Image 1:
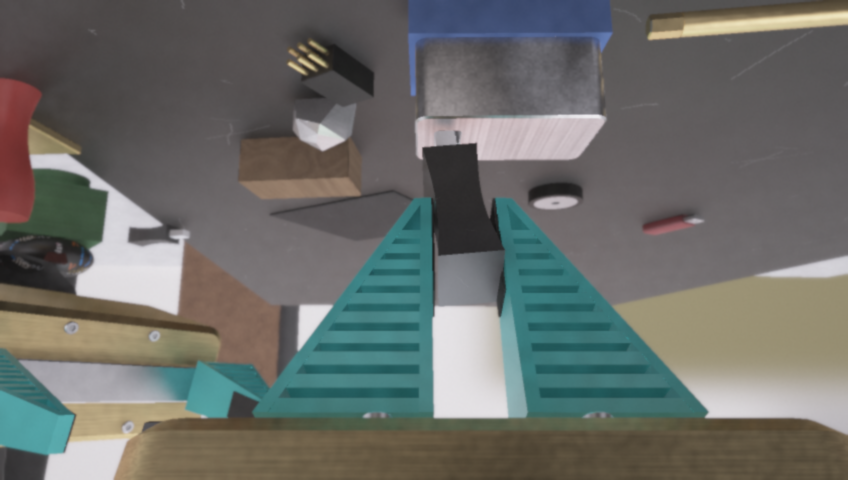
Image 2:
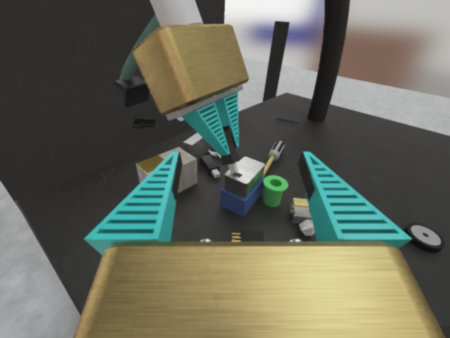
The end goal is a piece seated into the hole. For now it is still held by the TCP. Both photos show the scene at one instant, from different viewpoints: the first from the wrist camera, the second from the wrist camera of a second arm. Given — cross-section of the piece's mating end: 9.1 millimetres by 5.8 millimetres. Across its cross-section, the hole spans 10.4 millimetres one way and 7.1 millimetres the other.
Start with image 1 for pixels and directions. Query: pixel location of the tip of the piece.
(443, 143)
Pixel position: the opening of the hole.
(447, 138)
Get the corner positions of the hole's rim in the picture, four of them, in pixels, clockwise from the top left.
(436, 130), (461, 130), (458, 144), (435, 145)
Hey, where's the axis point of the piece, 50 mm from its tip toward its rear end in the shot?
(469, 278)
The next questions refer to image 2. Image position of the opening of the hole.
(237, 174)
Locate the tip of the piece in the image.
(234, 172)
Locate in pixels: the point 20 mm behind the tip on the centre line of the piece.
(229, 156)
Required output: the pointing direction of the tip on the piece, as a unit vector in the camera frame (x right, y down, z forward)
[0.33, 0.92, 0.22]
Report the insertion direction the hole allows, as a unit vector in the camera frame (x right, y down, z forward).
[-0.06, 0.82, 0.58]
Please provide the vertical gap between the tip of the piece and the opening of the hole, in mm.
3 mm
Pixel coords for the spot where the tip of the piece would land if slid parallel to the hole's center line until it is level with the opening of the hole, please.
(234, 174)
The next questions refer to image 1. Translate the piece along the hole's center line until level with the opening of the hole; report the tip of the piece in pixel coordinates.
(443, 133)
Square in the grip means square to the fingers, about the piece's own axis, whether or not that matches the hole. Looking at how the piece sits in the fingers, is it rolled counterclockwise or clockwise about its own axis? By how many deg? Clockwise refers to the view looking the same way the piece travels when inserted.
counterclockwise, 2 deg
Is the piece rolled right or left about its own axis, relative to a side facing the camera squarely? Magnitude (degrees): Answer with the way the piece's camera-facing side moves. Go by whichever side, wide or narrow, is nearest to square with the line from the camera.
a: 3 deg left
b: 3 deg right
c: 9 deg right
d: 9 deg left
c
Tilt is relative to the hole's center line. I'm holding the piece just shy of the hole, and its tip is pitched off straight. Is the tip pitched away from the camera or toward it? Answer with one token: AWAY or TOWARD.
AWAY
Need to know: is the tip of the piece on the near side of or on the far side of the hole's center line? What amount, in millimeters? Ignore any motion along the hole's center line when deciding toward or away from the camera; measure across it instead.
near side, 3 mm
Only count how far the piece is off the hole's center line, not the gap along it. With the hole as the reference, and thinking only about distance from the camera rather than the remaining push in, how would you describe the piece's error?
Closer to the camera than the target
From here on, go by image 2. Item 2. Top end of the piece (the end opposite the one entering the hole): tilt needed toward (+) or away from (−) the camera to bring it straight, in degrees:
20°
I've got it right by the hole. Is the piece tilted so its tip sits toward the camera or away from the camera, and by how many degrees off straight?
Tip toward the camera, 20°
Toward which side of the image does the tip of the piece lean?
Right
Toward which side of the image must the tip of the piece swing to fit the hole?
Left
